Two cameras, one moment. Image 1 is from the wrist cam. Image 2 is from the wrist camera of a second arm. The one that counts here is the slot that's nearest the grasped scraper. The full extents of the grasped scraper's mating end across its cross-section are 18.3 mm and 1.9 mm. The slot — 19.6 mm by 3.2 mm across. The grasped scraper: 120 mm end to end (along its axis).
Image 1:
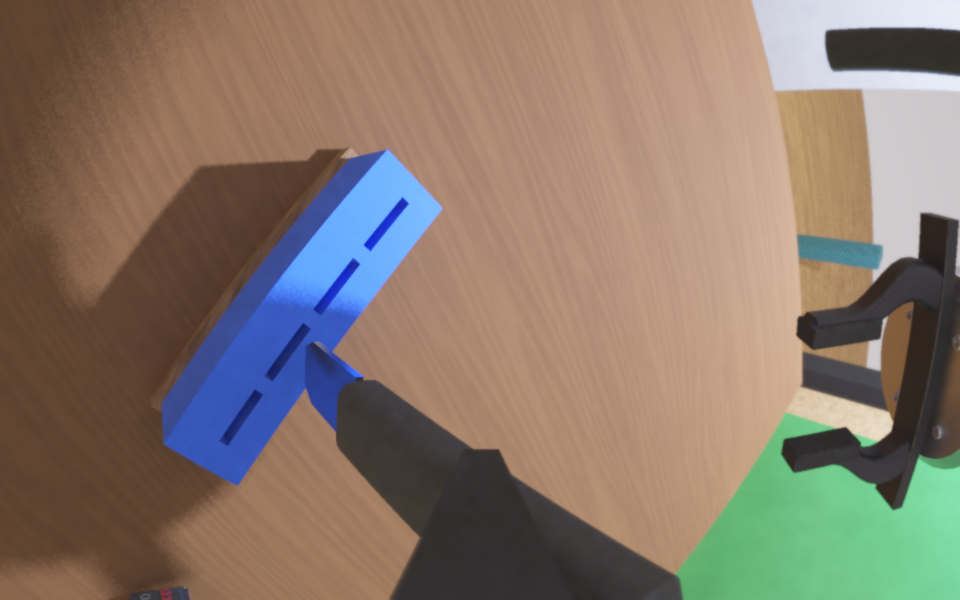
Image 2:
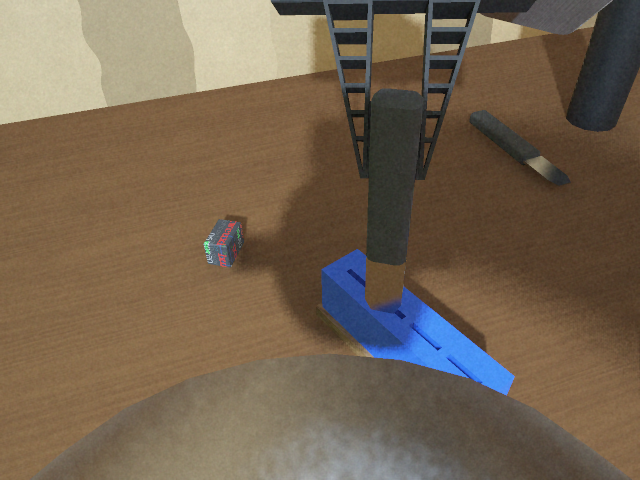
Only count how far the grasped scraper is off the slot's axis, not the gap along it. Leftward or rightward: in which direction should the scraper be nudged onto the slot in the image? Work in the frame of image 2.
Rightward

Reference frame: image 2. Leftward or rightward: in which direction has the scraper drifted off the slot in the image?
Leftward

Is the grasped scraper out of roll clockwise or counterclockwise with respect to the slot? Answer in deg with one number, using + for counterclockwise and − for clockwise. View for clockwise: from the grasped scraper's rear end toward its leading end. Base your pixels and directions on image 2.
36

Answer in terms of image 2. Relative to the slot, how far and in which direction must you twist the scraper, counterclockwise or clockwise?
Twist it 36° clockwise.

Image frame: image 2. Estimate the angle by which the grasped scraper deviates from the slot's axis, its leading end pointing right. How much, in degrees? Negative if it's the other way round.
1

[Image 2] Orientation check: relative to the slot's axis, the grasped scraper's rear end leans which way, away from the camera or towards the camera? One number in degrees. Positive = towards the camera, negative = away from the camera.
1

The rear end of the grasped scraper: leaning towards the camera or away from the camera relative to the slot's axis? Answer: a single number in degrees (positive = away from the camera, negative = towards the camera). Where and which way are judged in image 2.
-1

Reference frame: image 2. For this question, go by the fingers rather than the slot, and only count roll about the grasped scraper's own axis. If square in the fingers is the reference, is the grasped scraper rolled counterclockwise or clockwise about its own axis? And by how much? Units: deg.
Clockwise, 9 degrees

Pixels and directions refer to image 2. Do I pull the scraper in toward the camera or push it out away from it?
Push it out away from the camera, 5.2 mm.

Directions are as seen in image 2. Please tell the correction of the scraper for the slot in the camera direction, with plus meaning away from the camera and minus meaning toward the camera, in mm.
+5.2 mm
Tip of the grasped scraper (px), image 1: (306,364)
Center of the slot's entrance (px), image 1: (287,352)
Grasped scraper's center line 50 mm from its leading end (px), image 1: (378,433)
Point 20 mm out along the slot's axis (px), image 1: (306,372)
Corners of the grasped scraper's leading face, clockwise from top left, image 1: (305,345), (308,345), (307,383), (304,383)
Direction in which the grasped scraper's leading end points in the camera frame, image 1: [-0.59, -0.18, 0.78]
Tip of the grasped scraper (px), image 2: (382,310)
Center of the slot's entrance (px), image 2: (390,306)
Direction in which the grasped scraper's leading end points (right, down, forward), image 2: [0.04, 0.73, 0.68]
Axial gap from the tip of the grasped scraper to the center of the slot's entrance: 1.7 mm
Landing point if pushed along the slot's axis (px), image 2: (382,313)
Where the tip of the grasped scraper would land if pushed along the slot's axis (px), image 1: (305,363)

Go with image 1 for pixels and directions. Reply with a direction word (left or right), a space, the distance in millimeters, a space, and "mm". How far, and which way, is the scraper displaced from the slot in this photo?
right 5.0 mm
